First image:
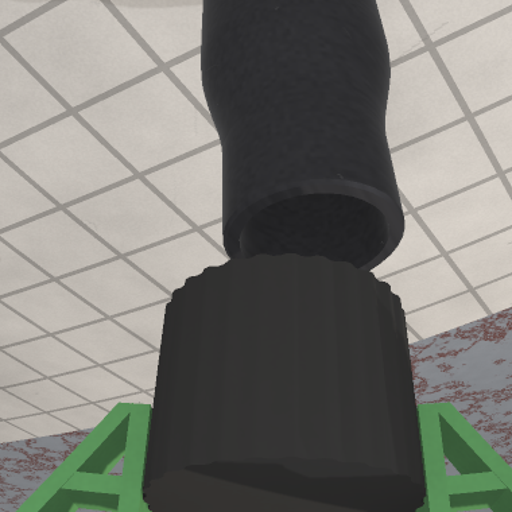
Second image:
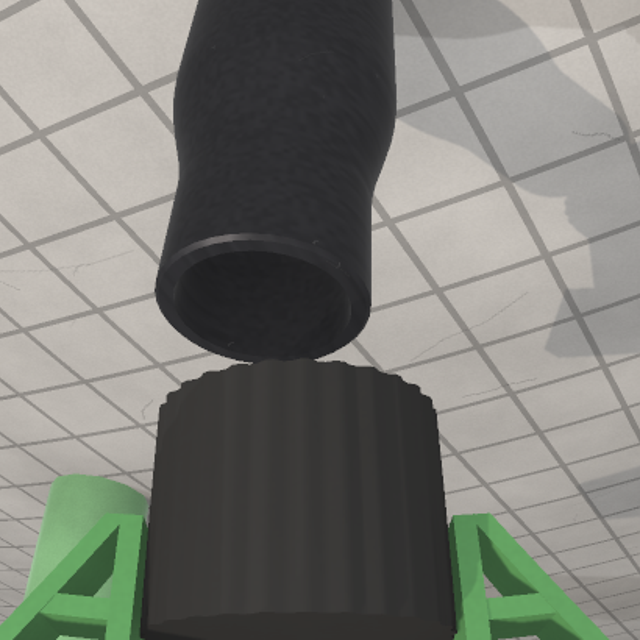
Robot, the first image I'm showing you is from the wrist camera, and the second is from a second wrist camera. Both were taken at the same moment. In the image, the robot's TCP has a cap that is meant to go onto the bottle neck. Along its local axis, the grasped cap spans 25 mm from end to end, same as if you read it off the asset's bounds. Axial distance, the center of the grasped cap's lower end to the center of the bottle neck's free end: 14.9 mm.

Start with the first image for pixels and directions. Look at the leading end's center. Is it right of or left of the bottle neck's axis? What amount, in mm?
left, 5 mm
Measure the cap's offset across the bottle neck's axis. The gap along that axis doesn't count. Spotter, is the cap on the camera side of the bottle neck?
Yes
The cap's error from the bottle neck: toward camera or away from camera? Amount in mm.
Toward camera, 2 mm.
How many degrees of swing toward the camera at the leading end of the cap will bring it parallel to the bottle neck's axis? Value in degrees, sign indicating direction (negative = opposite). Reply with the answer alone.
4.0
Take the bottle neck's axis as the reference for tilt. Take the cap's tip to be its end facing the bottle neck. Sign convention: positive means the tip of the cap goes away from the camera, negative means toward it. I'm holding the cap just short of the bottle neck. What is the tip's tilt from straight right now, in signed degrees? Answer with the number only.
4.0
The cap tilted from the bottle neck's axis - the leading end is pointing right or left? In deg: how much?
right, 3.5 deg
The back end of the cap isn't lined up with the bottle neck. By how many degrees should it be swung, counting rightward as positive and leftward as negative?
+3.5°
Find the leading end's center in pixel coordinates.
[284, 325]
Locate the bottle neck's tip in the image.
[314, 240]
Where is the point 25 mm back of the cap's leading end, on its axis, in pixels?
[284, 505]
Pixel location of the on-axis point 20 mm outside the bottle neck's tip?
[328, 363]
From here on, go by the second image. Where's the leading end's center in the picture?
[297, 425]
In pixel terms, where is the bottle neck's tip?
[261, 308]
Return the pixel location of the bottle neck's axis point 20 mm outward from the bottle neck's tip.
[245, 453]
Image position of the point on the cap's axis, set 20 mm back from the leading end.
[298, 595]
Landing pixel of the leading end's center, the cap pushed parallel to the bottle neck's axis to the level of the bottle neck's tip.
[305, 319]
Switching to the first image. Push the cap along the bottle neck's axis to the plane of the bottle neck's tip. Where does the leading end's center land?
[278, 234]
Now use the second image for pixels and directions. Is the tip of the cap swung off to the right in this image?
No.
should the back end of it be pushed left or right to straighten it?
left
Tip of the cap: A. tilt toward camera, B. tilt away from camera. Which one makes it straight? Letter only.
B
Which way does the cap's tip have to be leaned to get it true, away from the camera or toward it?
Away
